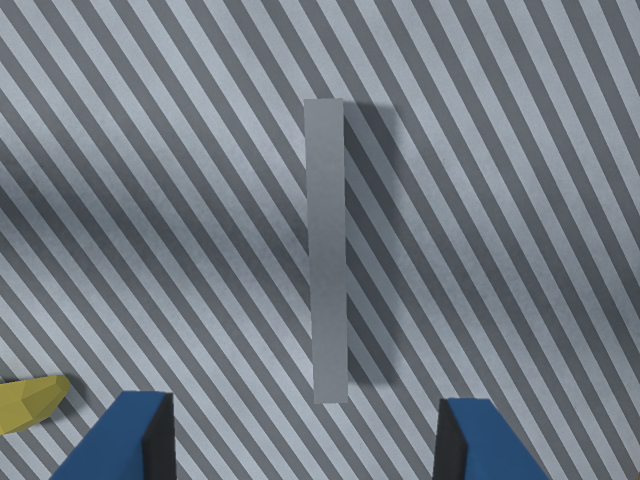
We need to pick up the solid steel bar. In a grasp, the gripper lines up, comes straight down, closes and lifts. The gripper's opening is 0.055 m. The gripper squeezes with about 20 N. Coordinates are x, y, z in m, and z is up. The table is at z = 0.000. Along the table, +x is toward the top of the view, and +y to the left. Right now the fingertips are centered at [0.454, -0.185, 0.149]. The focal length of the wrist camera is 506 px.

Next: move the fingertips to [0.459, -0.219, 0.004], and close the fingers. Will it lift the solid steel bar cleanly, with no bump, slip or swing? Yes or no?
No

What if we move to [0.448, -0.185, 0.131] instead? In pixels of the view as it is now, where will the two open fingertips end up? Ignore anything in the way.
[196, 417] and [416, 422]

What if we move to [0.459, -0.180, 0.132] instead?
[172, 377] and [398, 382]

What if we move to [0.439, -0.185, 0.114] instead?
[212, 409] and [403, 413]

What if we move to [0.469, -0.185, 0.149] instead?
[170, 376] and [438, 382]
